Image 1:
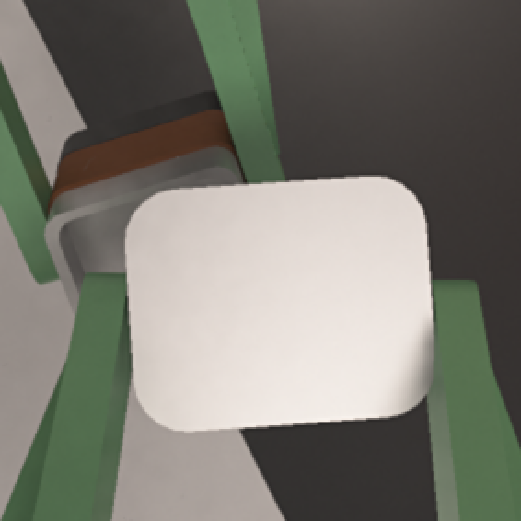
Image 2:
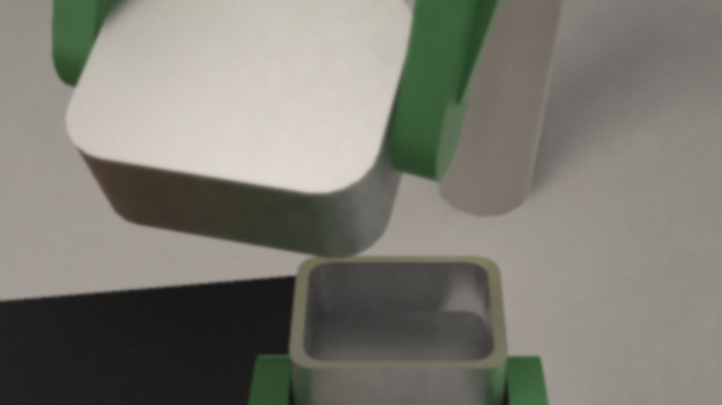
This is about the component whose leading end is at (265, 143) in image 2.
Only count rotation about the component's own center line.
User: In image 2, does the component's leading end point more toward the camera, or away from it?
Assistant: away
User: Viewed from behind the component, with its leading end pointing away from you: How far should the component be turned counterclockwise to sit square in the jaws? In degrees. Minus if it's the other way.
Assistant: -5
